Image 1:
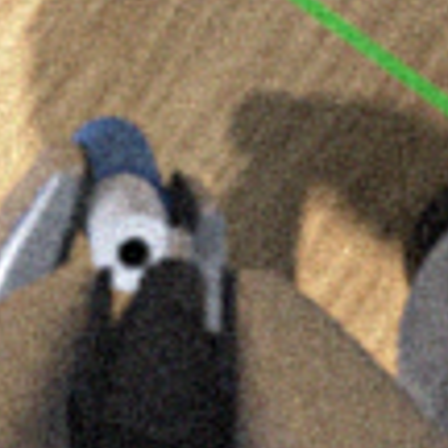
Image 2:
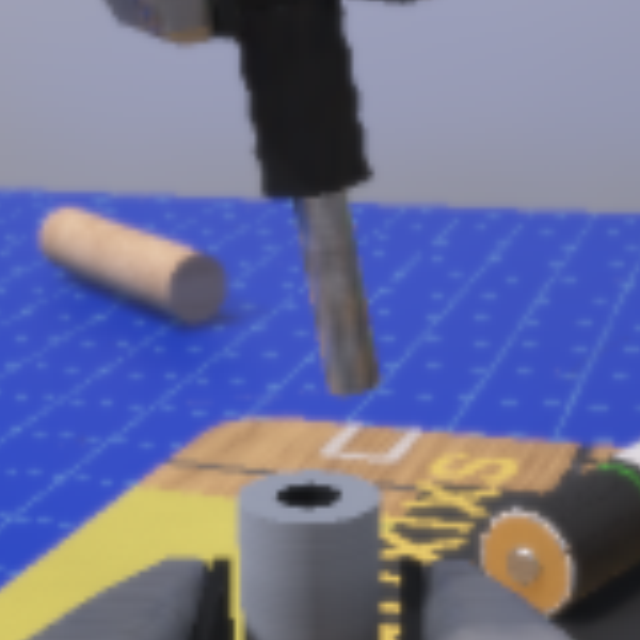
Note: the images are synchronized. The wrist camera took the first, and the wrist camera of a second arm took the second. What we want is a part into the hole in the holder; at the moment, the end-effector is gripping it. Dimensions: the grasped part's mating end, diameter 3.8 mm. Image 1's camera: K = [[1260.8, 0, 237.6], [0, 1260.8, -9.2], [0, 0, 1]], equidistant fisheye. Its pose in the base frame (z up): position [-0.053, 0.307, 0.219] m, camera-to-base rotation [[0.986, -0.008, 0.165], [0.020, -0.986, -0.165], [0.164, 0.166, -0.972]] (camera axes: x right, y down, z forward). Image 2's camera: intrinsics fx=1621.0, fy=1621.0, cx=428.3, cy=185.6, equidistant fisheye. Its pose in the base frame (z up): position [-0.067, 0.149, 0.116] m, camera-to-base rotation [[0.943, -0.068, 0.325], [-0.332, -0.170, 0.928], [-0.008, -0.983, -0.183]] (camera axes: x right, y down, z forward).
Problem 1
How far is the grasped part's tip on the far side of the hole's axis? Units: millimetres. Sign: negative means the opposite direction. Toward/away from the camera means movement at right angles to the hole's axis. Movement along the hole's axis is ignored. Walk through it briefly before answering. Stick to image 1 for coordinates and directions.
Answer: Image 1: tip at (177,243), hole at (134,253)
Image 2: tip at (354,386), hole at (308,495)
Let g be the gap along the axis, d the offset away from image 1's camera, and s the offset to the right in image 1
s ≈ 5.3 mm
In image 1 it looks 0.1 mm out along the axis: 0.38 g + 0.92 d - 0.04 s = 0.1
In image 2 it looks 7.7 mm out along the axis: 0.93 g - 0.32 d + 0.19 s = 7.7
Solving: g = 6.4 mm, d = -2.3 mm
Answer: -2.3
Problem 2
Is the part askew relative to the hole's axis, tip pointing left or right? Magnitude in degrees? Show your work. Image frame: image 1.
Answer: Tip at (177,243)
30 mm back along its center line: (165,349)
If it were straight, that would be at (217,355)
The difference has a component of 47.6 px left
At about 10.51 px/mm, that's 47.6 / 10.51 = 4.5 mm
Its back end leans asin(4.5 / 30) = 9° that way, so its tip points right
Answer: 9 degrees right
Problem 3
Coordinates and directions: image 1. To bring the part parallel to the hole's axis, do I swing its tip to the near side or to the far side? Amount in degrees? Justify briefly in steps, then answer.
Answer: If it were straight, the part would be seen about 23° from end-on
It's seen about 20° from end-on
Its back end leans 23 - 20 = 3° to the near side, so its tip points to the far side
Answer: 3 degrees to the near side
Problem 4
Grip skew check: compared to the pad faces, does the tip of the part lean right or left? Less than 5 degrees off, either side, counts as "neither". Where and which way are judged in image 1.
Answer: neither
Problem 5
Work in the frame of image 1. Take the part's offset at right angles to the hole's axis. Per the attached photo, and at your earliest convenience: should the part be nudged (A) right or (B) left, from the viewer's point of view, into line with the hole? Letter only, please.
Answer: B
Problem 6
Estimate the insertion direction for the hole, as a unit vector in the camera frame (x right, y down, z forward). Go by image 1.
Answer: [-0.17, -0.17, 0.97]
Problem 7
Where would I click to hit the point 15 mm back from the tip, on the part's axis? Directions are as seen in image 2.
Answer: (317,182)
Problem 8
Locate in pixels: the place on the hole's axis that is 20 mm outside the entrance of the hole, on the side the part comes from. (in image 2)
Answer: (304,212)
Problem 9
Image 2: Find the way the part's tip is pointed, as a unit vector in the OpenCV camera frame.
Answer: [0.16, 0.96, 0.22]
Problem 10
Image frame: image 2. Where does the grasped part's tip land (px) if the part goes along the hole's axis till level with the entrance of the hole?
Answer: (355,470)
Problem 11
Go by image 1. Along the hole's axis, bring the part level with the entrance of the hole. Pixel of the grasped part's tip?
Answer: (170,224)
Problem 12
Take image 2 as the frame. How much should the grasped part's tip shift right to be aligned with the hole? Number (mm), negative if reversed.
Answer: -3.3
